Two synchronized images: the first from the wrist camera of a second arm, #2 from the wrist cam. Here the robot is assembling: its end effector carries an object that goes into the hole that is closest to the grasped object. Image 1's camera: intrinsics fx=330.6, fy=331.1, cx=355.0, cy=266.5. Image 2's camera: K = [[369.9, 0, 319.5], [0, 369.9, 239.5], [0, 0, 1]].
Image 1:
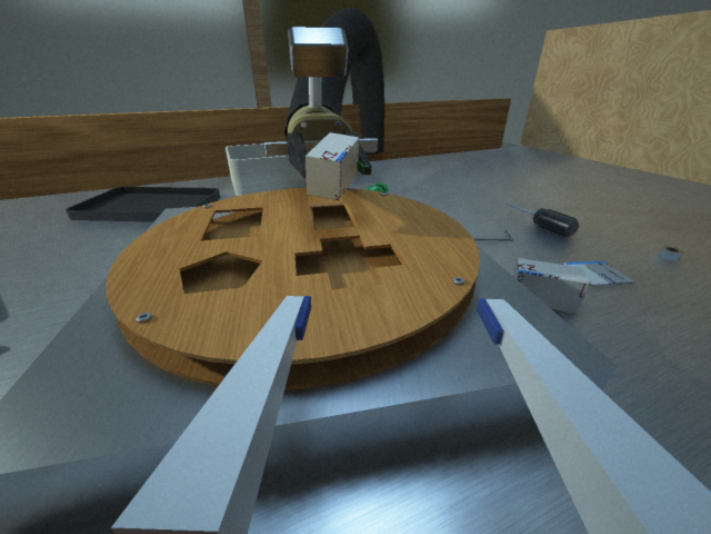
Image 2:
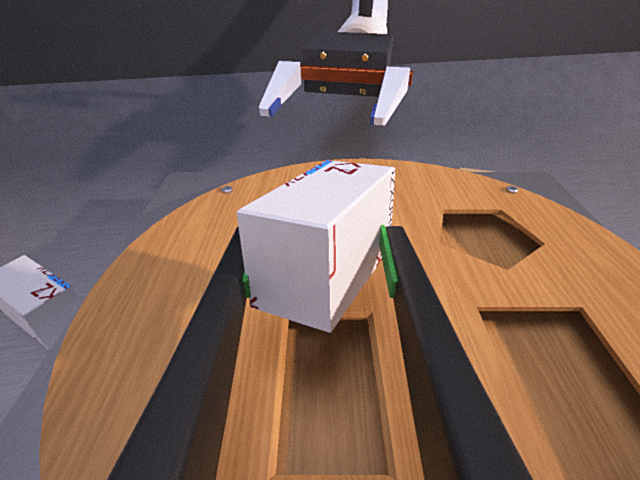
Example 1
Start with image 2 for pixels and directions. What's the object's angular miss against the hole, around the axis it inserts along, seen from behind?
27 degrees clockwise
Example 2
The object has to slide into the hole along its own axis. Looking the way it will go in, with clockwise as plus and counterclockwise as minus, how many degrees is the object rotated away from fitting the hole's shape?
+27°
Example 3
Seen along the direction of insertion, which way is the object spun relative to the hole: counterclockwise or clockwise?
It's spun clockwise.
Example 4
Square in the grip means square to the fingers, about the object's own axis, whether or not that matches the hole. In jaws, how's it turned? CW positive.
+27°
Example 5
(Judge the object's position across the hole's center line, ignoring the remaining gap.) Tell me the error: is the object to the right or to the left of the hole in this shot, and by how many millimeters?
To the left, 1.2 millimeters
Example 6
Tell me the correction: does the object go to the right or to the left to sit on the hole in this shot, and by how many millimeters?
To the right, 1.2 millimeters
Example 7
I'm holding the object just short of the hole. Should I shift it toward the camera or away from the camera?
I should shift it toward the camera.
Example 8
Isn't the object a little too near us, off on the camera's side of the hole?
No
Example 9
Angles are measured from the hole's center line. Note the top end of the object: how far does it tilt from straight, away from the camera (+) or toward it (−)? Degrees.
11°
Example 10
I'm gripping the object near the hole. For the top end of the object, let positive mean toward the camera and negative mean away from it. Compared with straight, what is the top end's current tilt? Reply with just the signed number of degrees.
-11
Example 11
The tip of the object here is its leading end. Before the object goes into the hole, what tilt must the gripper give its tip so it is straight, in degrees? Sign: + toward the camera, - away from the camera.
-11°
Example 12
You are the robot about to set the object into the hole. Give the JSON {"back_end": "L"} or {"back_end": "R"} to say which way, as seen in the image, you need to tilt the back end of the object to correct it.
{"back_end": "R"}
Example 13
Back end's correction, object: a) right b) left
a
